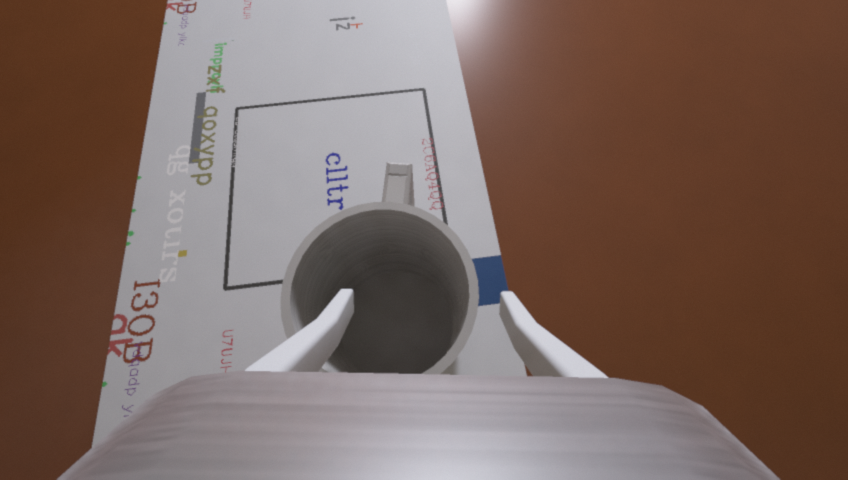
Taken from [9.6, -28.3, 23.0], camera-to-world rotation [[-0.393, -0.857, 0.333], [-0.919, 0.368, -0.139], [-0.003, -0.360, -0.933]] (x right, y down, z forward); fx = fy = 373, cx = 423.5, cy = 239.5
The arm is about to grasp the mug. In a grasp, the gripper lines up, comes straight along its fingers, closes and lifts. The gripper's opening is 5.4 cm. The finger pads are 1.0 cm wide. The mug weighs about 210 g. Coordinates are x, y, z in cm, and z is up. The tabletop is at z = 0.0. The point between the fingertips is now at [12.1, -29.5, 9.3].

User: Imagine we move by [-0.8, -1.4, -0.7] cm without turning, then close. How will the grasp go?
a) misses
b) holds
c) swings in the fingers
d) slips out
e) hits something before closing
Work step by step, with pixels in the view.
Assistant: Open fingertips: [399, 310] and [540, 313]
Their height above the table: 8.7 cm
Way in: clear.
The fingers overlap it by 1.2 cm from their tips.
Width at the pads: 0.6 cm
Once gripped, the pads press on it about 5° from head-on.
Weight: about 210 g
Center of mass: [393, 302]
The pads can hold that.
Answer: b
